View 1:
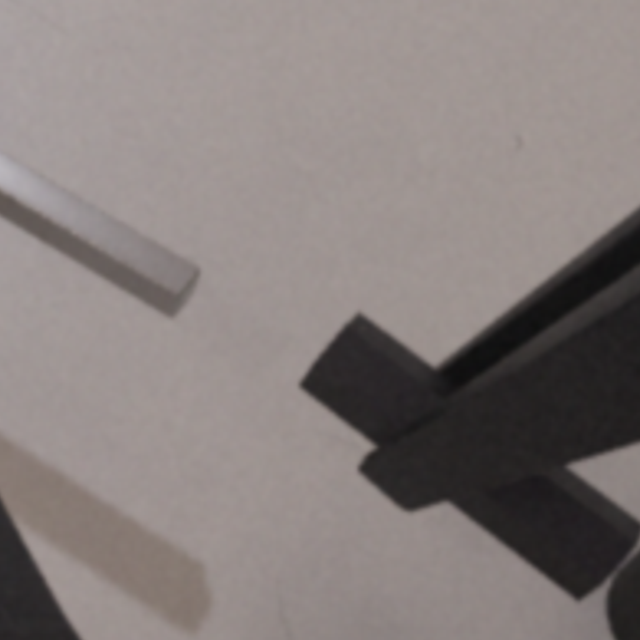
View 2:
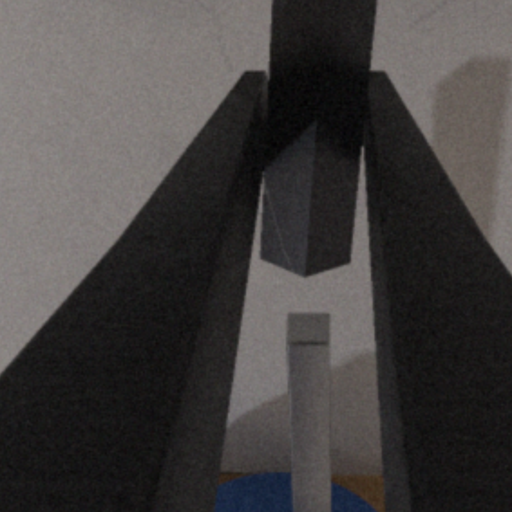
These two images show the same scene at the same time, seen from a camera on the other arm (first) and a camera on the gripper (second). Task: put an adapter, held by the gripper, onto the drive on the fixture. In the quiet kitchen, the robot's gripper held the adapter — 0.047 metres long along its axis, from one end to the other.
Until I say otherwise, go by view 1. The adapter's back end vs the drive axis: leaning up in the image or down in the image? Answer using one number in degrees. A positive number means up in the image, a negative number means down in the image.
-7

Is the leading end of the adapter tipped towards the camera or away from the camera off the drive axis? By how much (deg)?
Towards, 2°

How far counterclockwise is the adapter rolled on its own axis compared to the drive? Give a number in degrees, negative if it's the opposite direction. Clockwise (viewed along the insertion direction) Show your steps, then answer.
Across its leading end, its midline runs from [304, 374] to [350, 322]
Matched to the drive, that would run from [304, 374] to [350, 323]
So it's rolled about 0°
=> 0

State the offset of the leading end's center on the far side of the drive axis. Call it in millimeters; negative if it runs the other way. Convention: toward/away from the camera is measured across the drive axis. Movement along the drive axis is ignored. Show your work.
View 1: leading end at [327, 348], drive at [187, 294]
View 2: leading end at [305, 246], drive at [308, 326]
Let g be the gap along the axis, d the offset away from view 1's camera, and s the offset downward in view 1
s ≈ -3.5 mm
In view 1 it looks 20.4 mm out along the axis: 0.98 g + 0.18 d = 20.4
In view 2 it looks -0.2 mm across the axis (right is positive): -0.56 d + 0.83 s = -0.2
Solving: g = 21.7 mm, d = -4.8 mm
=> -4.8

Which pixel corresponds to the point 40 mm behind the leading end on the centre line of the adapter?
[569, 532]

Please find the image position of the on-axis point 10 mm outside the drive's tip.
[246, 329]

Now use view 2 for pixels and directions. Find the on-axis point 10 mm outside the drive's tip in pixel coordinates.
[307, 278]

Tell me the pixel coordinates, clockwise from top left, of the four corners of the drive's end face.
[287, 310], [330, 310], [330, 343], [285, 343]

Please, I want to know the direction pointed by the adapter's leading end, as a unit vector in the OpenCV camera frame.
[-0.07, 0.85, 0.52]

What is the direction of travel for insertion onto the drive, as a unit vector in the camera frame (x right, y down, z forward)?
[0.00, 0.80, 0.60]

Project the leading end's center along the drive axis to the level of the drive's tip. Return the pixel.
[307, 358]

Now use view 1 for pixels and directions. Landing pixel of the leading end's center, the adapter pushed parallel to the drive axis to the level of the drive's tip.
[195, 271]

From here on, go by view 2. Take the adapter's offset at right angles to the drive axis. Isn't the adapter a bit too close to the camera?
Yes

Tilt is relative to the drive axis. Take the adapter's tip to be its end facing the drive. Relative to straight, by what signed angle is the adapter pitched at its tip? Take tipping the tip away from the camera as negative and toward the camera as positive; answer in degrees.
+6°

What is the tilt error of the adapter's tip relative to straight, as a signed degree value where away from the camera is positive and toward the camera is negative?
-6°
